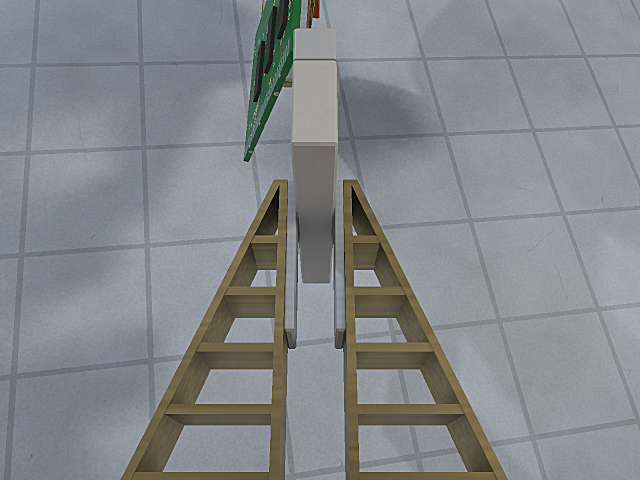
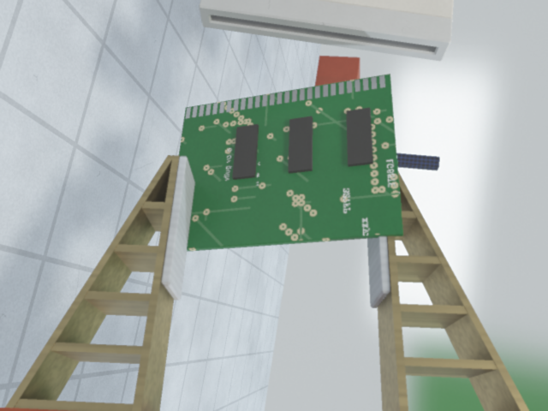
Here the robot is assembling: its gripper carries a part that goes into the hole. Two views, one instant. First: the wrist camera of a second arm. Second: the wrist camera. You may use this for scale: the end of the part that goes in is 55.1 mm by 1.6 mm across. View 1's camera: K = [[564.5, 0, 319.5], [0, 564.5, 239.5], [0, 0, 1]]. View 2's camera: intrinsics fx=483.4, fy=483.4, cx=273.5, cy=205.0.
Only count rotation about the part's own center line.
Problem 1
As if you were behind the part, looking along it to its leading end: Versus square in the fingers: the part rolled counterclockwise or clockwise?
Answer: counterclockwise
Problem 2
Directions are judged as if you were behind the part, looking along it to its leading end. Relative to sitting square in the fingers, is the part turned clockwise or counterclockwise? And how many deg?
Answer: counterclockwise, 17°
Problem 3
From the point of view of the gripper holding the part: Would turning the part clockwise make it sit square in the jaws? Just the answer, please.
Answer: yes
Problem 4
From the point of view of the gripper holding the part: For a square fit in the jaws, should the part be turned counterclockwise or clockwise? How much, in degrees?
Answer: clockwise, 17°
